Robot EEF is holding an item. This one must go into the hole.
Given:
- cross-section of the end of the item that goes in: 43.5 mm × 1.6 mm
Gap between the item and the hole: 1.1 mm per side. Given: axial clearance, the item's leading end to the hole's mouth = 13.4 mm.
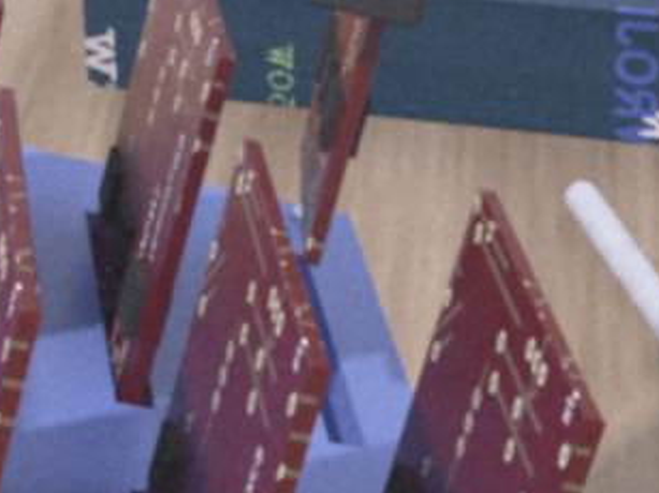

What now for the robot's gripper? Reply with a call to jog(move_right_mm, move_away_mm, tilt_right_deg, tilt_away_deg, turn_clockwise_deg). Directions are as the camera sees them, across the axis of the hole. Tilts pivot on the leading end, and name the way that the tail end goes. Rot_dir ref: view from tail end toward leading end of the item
jog(4.8, -2.0, 1, -6, -9)
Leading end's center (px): (308, 204)
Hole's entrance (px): (316, 342)
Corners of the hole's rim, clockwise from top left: (272, 248), (306, 255), (367, 449), (328, 442)
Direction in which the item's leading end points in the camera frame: [-0.26, 0.90, 0.35]
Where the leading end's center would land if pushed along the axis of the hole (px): (273, 322)
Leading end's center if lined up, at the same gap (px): (351, 224)
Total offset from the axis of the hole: 5.2 mm
